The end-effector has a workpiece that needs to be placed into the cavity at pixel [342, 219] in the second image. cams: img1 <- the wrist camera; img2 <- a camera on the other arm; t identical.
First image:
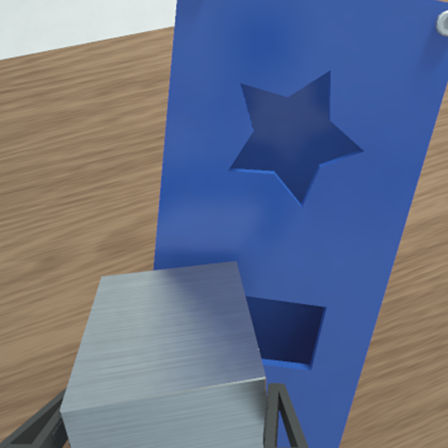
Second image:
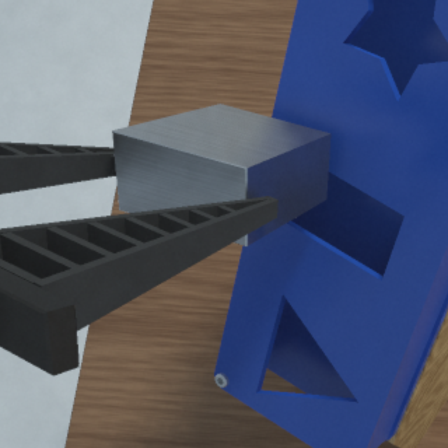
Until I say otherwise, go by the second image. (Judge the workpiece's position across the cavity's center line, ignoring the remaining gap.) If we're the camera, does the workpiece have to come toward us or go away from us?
toward us
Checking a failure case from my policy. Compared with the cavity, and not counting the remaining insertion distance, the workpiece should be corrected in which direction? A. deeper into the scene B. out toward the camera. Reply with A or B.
B
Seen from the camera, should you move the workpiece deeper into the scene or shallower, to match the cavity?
Shallower
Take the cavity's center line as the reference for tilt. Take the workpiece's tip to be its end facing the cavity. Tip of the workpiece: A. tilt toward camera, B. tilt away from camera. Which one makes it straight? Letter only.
A
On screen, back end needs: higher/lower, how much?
Higher, 6°
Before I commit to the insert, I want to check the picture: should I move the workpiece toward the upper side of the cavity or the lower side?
Move it toward the lower side in the picture.
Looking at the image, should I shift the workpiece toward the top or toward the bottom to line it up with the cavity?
Shift it toward the bottom of the image.
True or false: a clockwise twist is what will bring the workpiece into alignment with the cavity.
True
